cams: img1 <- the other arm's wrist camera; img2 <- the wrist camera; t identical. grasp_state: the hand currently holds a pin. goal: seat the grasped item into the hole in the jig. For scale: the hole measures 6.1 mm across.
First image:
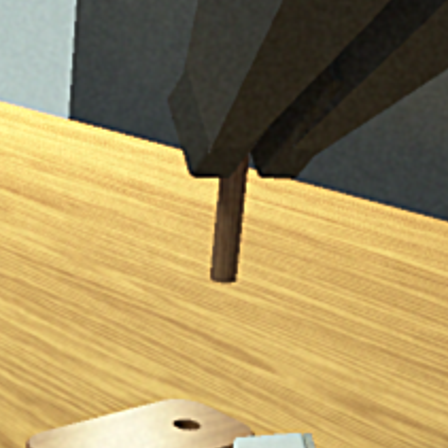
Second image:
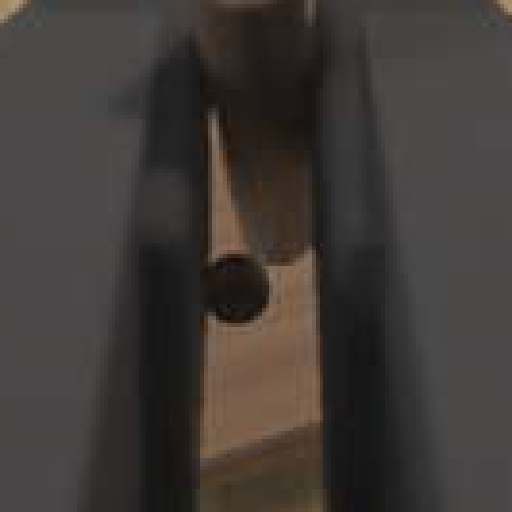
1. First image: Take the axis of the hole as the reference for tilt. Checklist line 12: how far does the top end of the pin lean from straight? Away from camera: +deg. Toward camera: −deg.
-2°

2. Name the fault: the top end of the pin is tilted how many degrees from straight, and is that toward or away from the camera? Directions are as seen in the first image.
2 degrees toward the camera

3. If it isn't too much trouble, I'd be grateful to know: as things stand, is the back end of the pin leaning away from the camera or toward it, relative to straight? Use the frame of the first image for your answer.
Toward

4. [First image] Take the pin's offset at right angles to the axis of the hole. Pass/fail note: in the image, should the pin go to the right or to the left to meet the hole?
To the left

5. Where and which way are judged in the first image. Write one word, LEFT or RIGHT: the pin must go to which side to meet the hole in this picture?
LEFT
